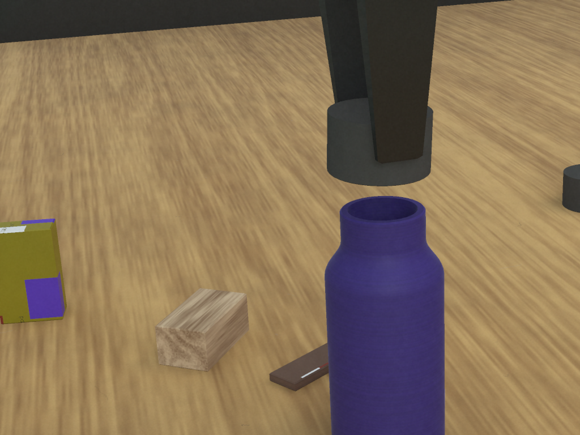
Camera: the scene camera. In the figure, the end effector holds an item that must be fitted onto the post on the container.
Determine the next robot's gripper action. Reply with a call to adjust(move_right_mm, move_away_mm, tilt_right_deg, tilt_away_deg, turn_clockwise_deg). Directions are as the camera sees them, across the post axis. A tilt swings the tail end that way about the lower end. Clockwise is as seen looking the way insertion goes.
adjust(1.0, 8.1, -3, 1, 0)
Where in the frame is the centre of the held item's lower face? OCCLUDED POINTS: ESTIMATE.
x=378, y=169
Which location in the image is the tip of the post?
x=382, y=208
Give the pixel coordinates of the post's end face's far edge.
x=382, y=195
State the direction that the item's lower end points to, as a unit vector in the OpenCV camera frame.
[0.01, 0.94, 0.35]
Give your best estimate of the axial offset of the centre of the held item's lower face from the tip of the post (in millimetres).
17.9 mm
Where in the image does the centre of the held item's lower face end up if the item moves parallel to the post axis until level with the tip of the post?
x=379, y=216
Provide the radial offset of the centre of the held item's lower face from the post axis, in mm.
8.2 mm
